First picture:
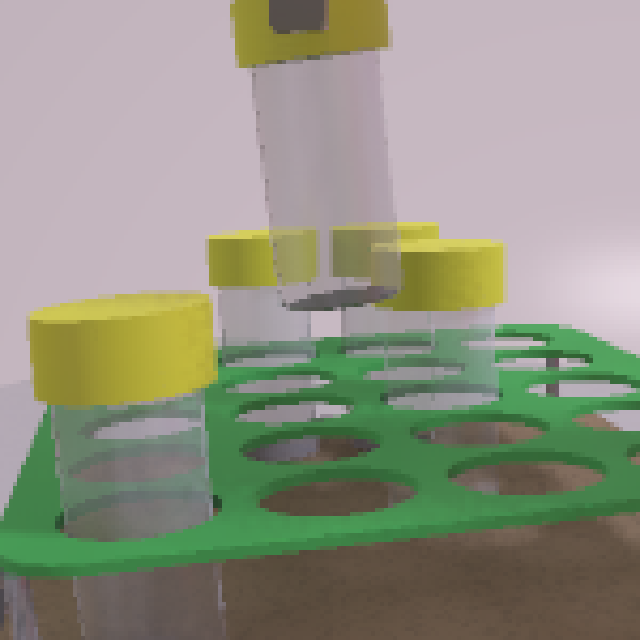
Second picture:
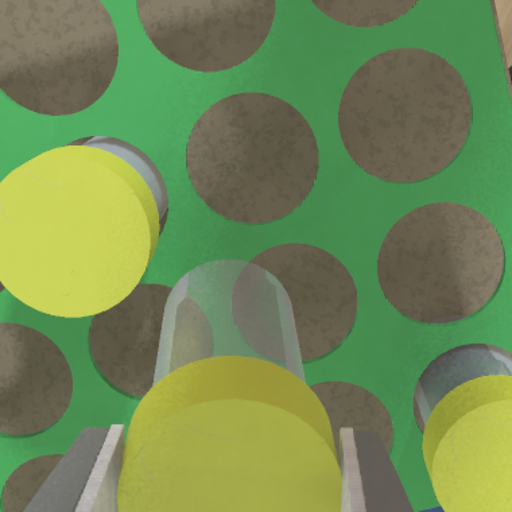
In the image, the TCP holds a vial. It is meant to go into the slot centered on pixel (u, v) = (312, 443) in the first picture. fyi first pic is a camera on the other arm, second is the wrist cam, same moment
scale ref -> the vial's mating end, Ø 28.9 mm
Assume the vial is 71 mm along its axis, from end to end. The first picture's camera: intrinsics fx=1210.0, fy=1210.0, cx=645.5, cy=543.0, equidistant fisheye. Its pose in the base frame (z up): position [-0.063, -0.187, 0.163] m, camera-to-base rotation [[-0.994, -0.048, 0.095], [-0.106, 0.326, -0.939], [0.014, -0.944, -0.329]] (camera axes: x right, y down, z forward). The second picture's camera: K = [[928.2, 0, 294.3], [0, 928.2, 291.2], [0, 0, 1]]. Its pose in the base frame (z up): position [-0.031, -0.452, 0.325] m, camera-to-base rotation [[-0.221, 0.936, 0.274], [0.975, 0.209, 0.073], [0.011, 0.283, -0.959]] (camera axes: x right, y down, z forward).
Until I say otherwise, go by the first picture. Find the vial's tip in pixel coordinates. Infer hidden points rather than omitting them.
x=342, y=298
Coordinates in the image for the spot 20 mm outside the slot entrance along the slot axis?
x=307, y=356
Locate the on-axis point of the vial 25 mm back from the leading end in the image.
x=329, y=192
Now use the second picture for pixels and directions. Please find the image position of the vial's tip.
x=228, y=318
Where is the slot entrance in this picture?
x=294, y=305
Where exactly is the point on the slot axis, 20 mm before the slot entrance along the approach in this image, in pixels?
x=295, y=330
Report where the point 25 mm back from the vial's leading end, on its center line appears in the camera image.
x=229, y=367
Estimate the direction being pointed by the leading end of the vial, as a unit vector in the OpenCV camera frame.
[-0.07, -0.37, 0.93]
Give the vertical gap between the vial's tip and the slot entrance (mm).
30.4
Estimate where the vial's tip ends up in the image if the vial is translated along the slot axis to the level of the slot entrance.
x=235, y=281
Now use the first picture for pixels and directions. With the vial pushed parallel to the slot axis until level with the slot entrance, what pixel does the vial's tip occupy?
x=348, y=427
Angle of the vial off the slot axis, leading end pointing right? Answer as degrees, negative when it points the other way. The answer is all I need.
6
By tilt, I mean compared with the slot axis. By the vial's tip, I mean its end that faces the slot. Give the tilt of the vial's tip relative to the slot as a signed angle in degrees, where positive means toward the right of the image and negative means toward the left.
+6°
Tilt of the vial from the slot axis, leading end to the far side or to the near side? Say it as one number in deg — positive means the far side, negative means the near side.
3
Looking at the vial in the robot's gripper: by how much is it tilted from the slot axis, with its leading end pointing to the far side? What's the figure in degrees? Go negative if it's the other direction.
3
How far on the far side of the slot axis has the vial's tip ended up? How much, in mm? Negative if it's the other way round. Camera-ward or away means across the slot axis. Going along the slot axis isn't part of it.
14.0
